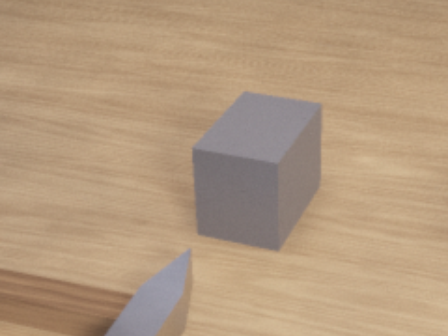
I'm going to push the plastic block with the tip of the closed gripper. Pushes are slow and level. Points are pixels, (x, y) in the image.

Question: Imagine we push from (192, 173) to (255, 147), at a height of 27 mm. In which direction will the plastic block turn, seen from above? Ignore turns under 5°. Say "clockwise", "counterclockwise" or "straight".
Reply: clockwise
